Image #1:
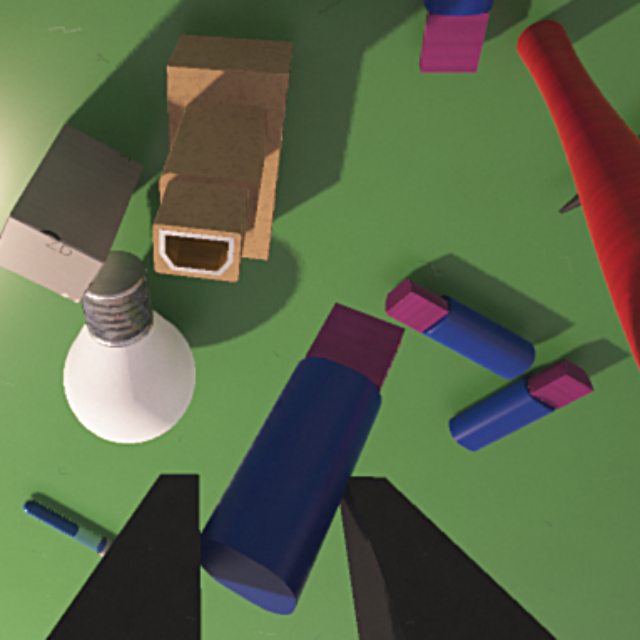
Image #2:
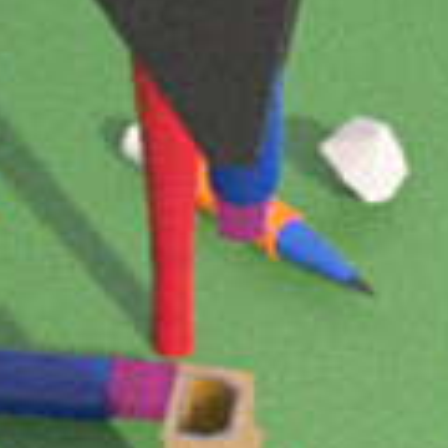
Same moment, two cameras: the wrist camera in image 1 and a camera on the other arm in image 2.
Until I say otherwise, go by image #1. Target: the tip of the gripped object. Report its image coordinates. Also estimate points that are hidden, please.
[366, 329]

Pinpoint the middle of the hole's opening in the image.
[196, 253]

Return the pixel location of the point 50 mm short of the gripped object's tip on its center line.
[264, 534]

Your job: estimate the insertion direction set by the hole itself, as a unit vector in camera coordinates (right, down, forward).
[0.18, -0.65, 0.74]

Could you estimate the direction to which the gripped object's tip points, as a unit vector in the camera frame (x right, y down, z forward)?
[0.51, -0.56, 0.65]

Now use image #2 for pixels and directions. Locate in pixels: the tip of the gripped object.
[247, 210]

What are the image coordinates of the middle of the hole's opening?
[208, 406]

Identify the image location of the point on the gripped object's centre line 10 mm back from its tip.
[245, 185]

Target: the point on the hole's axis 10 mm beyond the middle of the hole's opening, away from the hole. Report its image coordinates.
[209, 373]

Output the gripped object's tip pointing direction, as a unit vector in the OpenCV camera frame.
[0.06, 0.29, 0.95]

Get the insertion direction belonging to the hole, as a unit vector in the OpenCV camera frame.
[-0.01, 0.60, 0.80]

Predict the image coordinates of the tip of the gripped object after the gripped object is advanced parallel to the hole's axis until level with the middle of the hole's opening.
[244, 270]

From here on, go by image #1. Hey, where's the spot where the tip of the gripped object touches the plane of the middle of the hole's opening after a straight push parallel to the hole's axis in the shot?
[363, 274]

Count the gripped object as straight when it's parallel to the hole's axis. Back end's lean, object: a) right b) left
b

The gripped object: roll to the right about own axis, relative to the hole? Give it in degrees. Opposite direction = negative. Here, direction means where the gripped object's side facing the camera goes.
0.0

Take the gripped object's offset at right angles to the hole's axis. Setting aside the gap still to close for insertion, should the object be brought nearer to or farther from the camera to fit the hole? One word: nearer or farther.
nearer

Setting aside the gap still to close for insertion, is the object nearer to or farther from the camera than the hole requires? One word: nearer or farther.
farther

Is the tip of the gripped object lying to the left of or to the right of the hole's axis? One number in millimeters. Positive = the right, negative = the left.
38.5

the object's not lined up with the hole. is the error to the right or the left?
to the right
